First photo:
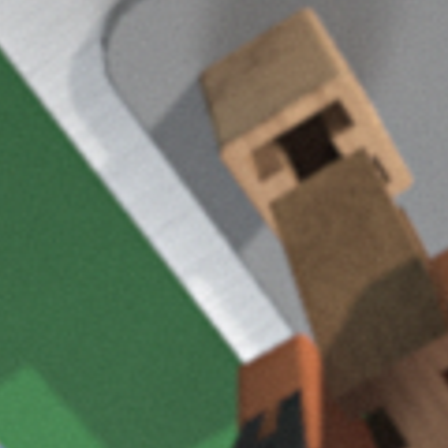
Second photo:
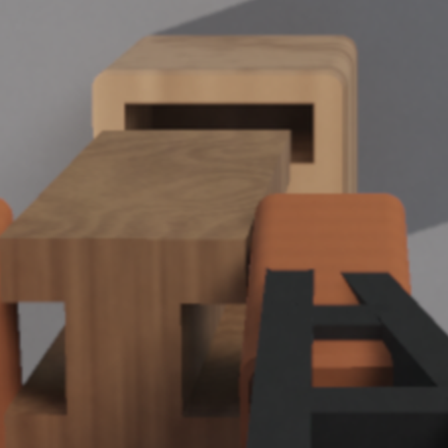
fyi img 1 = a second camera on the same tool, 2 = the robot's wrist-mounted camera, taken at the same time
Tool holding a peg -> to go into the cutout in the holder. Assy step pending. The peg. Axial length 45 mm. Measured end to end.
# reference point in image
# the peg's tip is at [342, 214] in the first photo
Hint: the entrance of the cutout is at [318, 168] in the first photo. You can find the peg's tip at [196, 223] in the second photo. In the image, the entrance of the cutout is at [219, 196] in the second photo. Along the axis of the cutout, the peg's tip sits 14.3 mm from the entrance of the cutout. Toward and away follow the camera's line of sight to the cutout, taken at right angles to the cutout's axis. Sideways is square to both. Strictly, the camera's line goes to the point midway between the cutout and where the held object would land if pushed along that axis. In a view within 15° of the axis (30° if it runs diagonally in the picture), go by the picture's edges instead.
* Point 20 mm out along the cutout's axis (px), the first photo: [346, 235]
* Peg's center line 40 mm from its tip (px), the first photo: [413, 383]
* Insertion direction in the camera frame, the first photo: [-0.13, -0.52, 0.84]
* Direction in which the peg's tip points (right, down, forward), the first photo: [-0.13, -0.52, 0.84]
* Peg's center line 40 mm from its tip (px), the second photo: [133, 340]
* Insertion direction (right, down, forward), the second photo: [0.08, -0.18, 0.98]
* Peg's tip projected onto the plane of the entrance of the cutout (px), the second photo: [213, 193]
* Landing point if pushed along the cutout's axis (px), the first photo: [322, 168]
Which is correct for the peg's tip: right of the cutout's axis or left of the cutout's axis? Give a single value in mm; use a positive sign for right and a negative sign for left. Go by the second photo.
-1
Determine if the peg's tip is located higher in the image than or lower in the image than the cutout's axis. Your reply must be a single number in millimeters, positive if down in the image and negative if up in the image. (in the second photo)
0
